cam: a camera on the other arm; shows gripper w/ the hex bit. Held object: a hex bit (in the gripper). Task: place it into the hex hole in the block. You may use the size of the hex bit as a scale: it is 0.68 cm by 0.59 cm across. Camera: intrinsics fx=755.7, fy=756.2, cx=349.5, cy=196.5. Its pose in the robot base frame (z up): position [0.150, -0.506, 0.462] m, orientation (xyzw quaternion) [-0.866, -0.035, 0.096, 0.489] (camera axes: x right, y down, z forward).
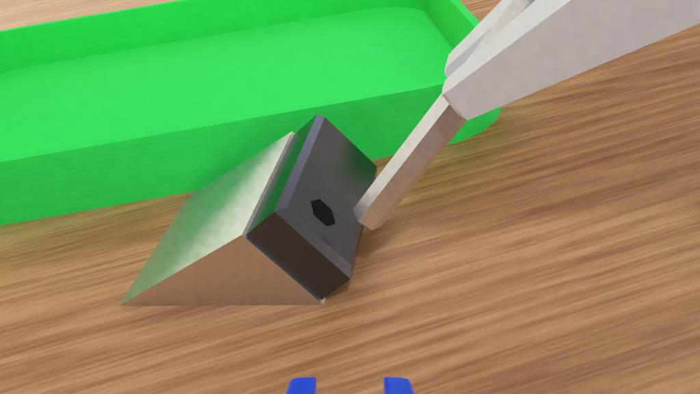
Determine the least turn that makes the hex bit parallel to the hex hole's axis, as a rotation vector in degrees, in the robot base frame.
[0, 13, 0]
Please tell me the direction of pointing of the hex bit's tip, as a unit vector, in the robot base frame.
[-0.63, 0.00, -0.78]
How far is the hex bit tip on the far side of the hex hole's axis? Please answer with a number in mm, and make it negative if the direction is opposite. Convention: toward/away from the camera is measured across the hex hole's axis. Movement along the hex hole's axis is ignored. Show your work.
Tip at [366, 219], hex hole at [323, 212]
Gap along the axis ≈ 6.1 mm
Pushed straight in, it lands at [345, 235]
Its miss has a component of 3.3 px away from the camera
Scale that way ≈ 2.47 px/mm
Offset = 3.3 / 2.47 = 1.3 mm
=> 1.3
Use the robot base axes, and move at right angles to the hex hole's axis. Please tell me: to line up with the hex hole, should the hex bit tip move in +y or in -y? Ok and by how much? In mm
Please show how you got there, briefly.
Move down in the image ≈ -6.4 mm, along [0.58, -0.33, -0.75]
Move away from the camera ≈ -1.3 mm, along [0.20, 0.95, -0.26]
y: -6.4 × -0.33 + -1.3 × 0.95 = 0.9 mm
=> 0.9 mm +y
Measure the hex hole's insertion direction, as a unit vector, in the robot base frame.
[-0.79, 0.00, -0.61]
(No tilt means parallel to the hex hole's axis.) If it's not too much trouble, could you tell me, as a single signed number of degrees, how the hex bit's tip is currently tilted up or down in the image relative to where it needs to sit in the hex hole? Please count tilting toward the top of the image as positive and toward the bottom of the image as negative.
-12°
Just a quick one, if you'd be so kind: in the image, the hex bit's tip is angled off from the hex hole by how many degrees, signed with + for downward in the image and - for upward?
+12°
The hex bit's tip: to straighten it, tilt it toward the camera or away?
Toward, by 4°.
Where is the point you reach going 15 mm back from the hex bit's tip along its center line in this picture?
[407, 166]
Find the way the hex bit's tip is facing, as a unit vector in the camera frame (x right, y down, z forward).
[-0.51, 0.68, 0.52]
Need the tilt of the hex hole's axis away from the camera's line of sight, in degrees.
60
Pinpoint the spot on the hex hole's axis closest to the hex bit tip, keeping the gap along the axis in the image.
[343, 195]
